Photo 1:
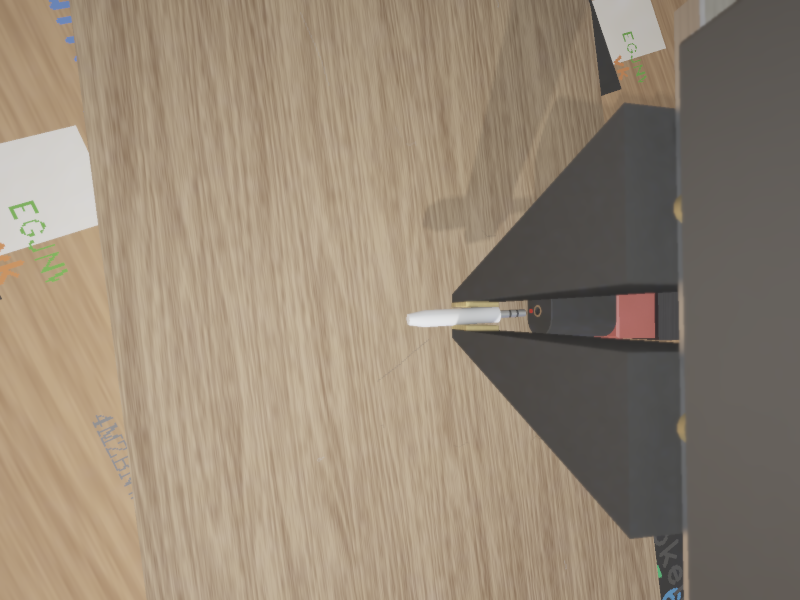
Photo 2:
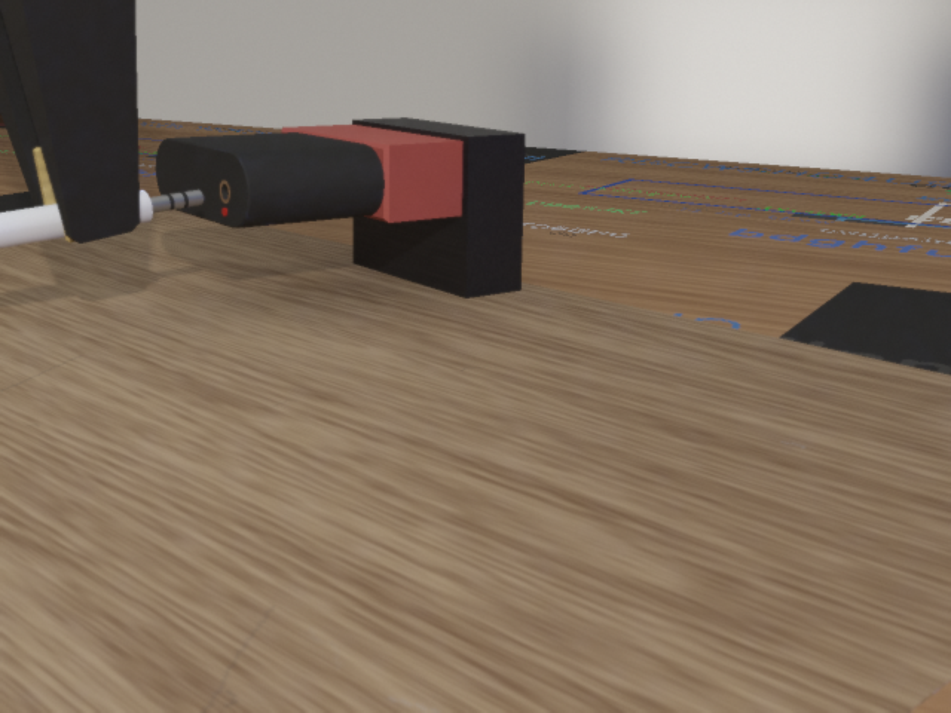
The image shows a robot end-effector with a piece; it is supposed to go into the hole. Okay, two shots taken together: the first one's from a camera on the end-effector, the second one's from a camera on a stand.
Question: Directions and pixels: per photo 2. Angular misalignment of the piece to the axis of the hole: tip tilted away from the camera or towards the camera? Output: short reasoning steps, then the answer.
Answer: Tip at (201, 196)
30 mm back along its center line: (76, 218)
If it were straight, that would be at (71, 206)
The difference has a component of 2.3 px towards the camera
At about 1.61 px/mm, that's 2.3 / 1.61 = 1.4 mm
Its tail end leans asin(1.4 / 30) = 3° that way, so its tip points away from the camera
Answer: away

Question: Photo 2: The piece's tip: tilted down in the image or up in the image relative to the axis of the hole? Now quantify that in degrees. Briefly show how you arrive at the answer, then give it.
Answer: Tip at (201, 196)
30 mm back along its center line: (76, 218)
If it were straight, that would be at (71, 206)
The difference has a component of 11.5 px down in the image
At about 4.72 px/mm, that's 11.5 / 4.72 = 2.4 mm
Its tail end leans asin(2.4 / 30) = 5° that way, so its tip points up in the image
Answer: 5° up

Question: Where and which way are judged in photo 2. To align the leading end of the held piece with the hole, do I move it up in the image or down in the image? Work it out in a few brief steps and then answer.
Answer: Tip at (201, 196), hole at (225, 191)
Gap along the axis ≈ 6.3 mm
Pushed straight in, it lands at (226, 195)
Its miss has a component of 3.3 px down in the image
Scale that way ≈ 4.37 px/mm
Offset = 3.3 / 4.37 = 0.8 mm
Answer: up
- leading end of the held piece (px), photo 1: (525, 312)
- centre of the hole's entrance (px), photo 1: (537, 310)
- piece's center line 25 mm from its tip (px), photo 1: (474, 315)
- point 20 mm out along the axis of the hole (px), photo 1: (499, 310)
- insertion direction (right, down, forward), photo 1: [0.94, 0.02, 0.33]
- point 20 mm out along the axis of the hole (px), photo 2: (142, 198)
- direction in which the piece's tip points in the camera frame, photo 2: [0.76, -0.22, 0.61]
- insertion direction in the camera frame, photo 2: [0.80, -0.14, 0.59]
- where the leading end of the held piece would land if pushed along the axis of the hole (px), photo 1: (536, 312)
